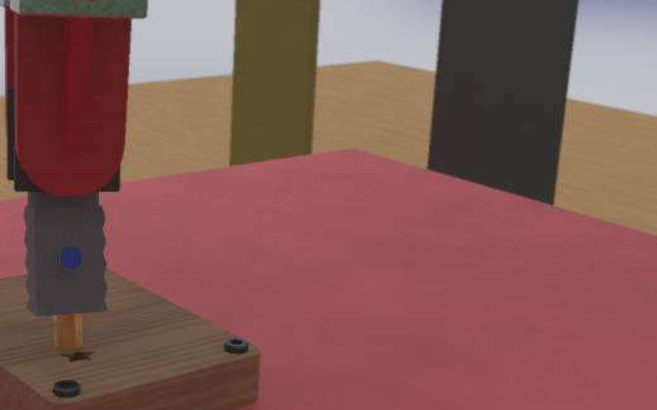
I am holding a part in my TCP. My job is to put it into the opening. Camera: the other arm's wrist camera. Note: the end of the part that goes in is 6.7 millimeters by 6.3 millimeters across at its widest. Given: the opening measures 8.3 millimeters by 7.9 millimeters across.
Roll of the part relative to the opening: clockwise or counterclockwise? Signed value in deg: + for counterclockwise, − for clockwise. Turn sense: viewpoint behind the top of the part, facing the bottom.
-17.4

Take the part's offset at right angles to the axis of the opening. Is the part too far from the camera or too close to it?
Too close to the camera, by 1.3 mm.

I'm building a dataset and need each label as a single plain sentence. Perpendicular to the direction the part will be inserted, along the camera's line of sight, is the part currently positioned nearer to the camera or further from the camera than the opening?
It is positioned nearer to the camera.

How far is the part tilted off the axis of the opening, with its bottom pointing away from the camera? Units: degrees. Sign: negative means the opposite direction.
-10.1

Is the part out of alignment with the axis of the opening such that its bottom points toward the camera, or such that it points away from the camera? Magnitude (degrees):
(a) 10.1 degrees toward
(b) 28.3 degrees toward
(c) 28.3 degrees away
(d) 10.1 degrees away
a

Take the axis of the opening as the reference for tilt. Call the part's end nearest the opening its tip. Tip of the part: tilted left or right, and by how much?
Right by 1.5°

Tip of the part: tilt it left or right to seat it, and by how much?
Left by 1.5°
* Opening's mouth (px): (78, 355)
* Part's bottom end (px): (68, 352)
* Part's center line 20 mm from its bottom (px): (65, 267)
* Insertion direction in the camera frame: [-0.02, 0.95, 0.31]
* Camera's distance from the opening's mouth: 28.6 cm
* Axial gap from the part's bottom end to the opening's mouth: 1.3 mm
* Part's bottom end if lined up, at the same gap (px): (78, 350)
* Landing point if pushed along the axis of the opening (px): (68, 357)
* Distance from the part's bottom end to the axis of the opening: 2.7 mm
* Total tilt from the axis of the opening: 10.2 degrees
